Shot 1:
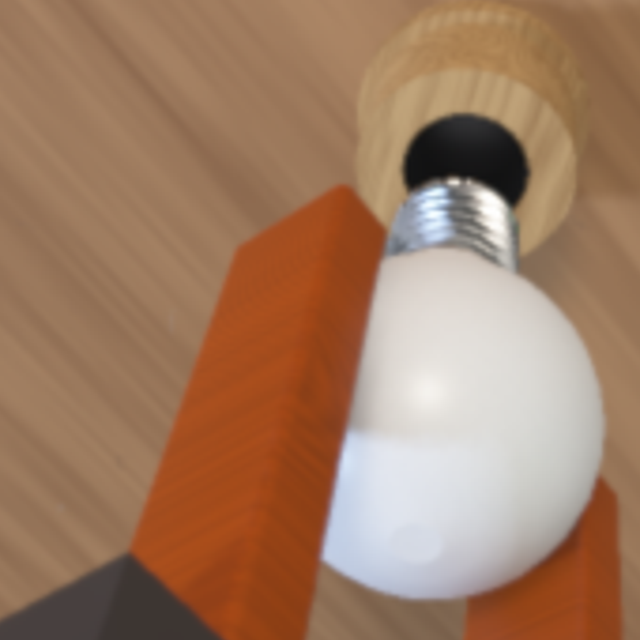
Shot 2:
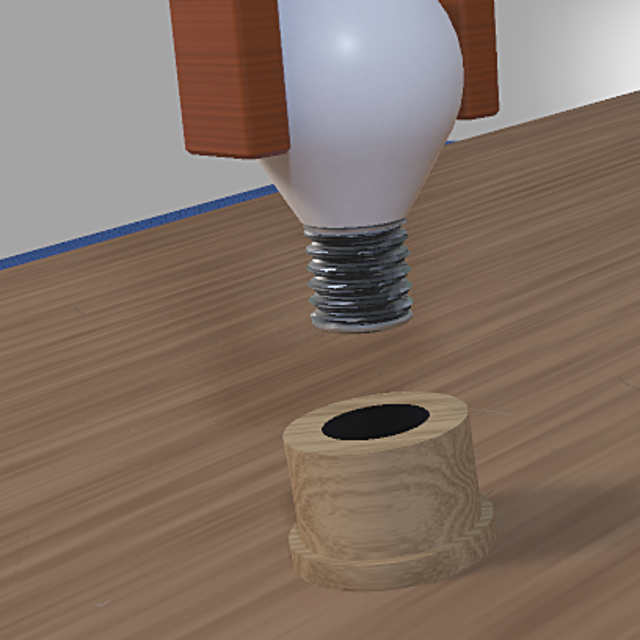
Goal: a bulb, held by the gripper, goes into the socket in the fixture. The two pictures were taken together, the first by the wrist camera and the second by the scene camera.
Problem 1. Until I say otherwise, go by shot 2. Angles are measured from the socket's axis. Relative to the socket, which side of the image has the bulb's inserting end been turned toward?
Left
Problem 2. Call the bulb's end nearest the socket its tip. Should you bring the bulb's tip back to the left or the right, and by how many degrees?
The right, 4°
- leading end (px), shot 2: (362, 321)
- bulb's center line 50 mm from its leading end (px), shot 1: (422, 494)
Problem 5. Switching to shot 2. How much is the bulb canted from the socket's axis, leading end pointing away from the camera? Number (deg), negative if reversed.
0
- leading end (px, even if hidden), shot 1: (455, 231)
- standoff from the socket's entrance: 17.1 mm
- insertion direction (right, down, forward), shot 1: [0.11, -0.45, 0.89]
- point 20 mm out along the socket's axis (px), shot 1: (456, 239)
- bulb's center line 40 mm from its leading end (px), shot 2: (343, 68)
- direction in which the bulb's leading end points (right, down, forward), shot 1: [0.11, -0.51, 0.85]
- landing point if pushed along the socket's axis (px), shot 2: (378, 421)
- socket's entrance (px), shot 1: (465, 171)
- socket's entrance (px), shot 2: (375, 421)
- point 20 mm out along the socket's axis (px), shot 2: (357, 304)
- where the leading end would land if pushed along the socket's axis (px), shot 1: (463, 174)
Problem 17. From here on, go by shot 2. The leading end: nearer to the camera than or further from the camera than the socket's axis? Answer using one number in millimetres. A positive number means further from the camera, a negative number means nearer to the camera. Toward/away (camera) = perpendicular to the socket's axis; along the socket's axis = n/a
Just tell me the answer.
-0.3
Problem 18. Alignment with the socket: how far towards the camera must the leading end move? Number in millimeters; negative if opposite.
-0.3
